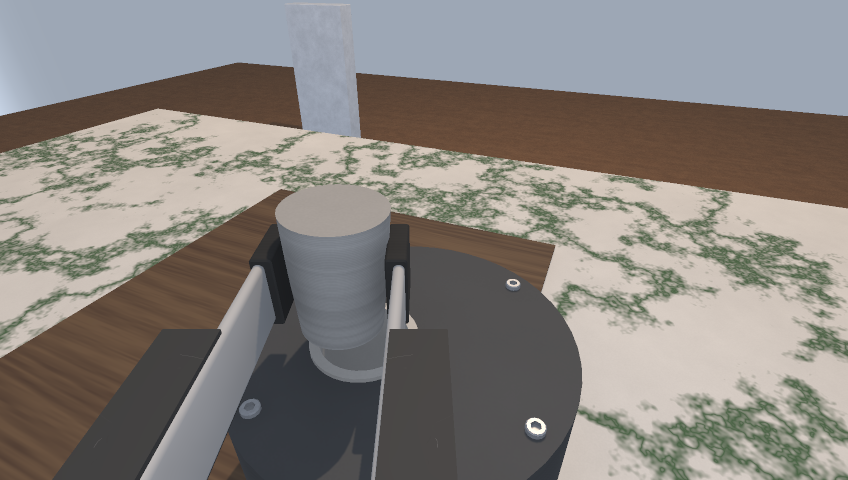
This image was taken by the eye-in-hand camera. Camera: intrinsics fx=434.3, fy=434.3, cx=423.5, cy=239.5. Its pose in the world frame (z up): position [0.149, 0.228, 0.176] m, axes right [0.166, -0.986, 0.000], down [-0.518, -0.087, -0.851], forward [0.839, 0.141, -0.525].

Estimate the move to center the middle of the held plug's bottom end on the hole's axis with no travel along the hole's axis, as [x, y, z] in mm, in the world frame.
[2.3, -6.4, 0.0]
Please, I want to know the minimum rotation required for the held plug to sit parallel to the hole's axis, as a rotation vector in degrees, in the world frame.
[-2, 0, 0]
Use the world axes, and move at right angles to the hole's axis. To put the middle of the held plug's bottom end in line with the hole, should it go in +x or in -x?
+x
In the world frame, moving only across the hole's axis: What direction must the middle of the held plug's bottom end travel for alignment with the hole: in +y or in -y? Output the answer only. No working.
-y
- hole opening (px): [364, 336]
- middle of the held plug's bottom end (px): [343, 319]
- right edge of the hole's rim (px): [408, 329]
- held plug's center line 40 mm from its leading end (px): [335, 219]
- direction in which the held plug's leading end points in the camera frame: [-0.04, 0.85, 0.52]
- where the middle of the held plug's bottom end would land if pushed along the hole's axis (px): [345, 338]
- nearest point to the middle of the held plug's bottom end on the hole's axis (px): [362, 317]
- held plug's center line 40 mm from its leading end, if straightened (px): [330, 219]
